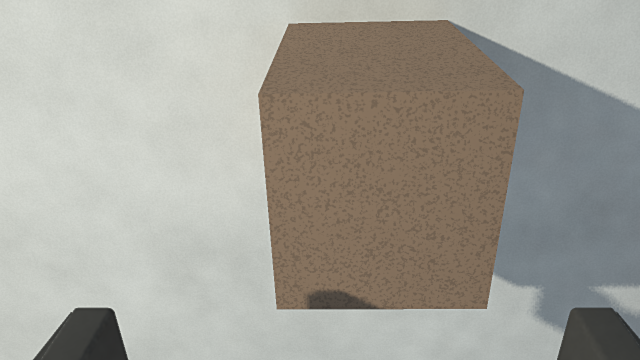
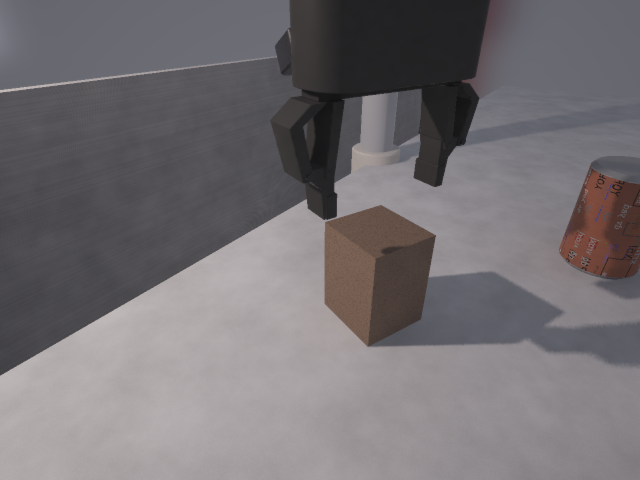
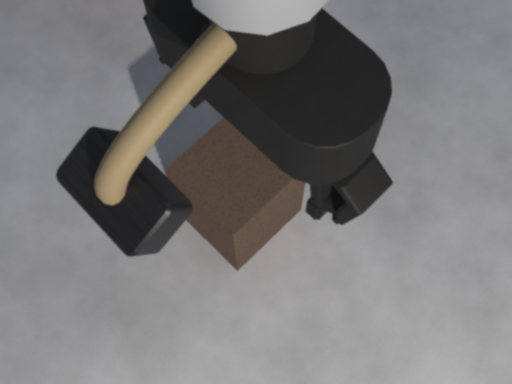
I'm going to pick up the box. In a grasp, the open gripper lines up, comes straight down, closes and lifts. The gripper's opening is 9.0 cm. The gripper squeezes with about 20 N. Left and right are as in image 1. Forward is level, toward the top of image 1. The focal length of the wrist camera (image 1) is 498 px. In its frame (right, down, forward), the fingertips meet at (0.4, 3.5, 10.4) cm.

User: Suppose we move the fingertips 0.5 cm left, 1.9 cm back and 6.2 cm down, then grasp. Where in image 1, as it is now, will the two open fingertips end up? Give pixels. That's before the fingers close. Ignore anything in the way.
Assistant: (190, 248) and (457, 247)

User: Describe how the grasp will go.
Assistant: A finger hits the box on the way in.
